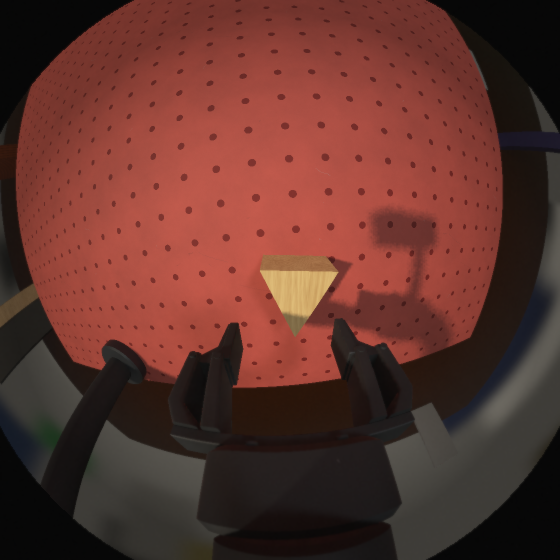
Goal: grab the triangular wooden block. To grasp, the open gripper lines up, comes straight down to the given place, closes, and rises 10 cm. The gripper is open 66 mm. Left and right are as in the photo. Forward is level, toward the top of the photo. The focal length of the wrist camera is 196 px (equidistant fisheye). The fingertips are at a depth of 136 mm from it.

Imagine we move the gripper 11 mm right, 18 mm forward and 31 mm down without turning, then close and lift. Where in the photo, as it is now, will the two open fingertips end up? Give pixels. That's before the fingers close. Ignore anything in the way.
(258, 294) and (338, 290)

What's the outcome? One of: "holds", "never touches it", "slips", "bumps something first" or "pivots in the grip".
holds

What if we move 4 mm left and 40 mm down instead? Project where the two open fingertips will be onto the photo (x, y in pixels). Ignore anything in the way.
(243, 307) and (317, 305)

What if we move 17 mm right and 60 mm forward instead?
(261, 253) and (369, 252)

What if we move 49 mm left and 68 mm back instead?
(201, 386) and (268, 389)

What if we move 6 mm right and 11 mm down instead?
(251, 327) and (336, 323)

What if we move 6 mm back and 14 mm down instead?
(244, 331) and (327, 328)

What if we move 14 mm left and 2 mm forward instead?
(221, 333) and (313, 331)

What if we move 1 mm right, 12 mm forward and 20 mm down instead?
(245, 308) and (329, 305)
